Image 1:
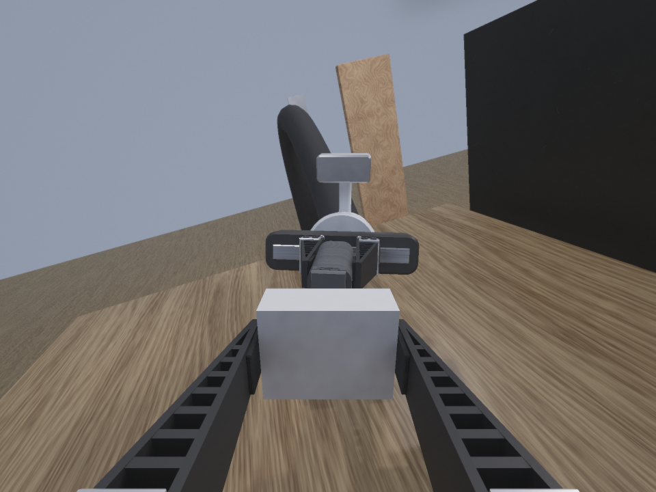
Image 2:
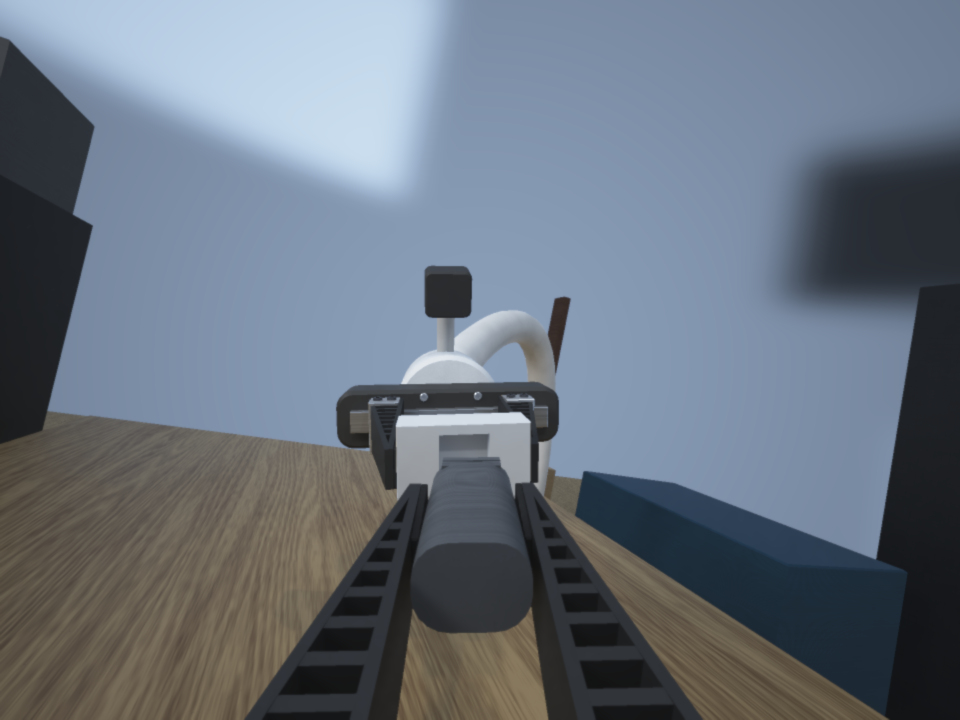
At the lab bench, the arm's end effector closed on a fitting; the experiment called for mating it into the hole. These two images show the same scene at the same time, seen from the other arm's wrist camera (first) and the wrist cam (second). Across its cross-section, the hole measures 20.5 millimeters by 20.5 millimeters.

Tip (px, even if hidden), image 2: x=471, y=483
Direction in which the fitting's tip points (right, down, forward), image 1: [-0.10, 0.30, -0.95]
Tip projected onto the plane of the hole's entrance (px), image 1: x=328, y=316
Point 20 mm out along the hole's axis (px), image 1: x=328, y=297
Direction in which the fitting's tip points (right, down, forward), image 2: [-0.02, -0.09, 1.00]
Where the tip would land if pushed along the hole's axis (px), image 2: x=464, y=458
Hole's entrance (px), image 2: x=464, y=459
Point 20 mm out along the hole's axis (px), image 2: x=469, y=476
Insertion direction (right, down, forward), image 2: [-0.12, -0.09, 0.99]
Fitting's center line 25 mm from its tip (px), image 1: x=332, y=271
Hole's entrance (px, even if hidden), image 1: x=328, y=317
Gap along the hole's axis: 28 mm
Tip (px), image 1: x=328, y=289
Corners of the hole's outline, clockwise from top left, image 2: x=438, y=435, x=489, y=433, x=489, y=482, x=439, y=485
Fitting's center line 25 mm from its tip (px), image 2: x=471, y=515
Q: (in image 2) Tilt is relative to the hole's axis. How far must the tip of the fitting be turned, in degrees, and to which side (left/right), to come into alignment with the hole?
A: 5 degrees, left
